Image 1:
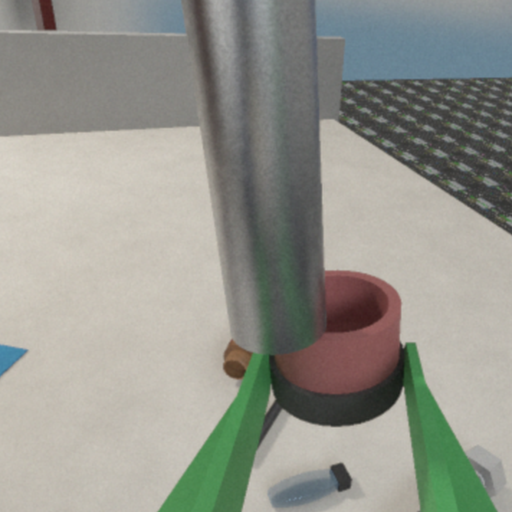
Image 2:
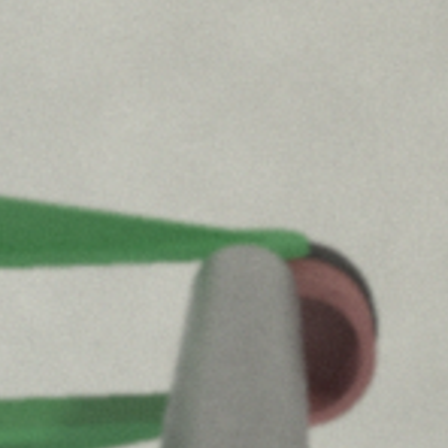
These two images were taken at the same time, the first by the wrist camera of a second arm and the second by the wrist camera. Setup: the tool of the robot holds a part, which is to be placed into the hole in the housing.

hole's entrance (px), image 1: [336, 302]
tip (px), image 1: [278, 325]
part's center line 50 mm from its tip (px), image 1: [257, 87]
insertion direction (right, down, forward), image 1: [0.00, 0.84, 0.55]
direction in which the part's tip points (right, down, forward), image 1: [0.00, 0.84, 0.55]
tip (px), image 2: [244, 297]
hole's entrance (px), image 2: [298, 357]
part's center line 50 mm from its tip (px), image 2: [237, 400]
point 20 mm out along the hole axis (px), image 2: [300, 396]
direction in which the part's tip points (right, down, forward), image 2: [0.04, -0.40, 0.92]
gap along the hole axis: 0.0008 m
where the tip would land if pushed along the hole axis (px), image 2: [244, 296]
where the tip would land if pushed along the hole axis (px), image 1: [278, 328]

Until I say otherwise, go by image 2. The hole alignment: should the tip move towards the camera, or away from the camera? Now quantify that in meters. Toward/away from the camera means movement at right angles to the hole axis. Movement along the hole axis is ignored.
away, 0.0126 m
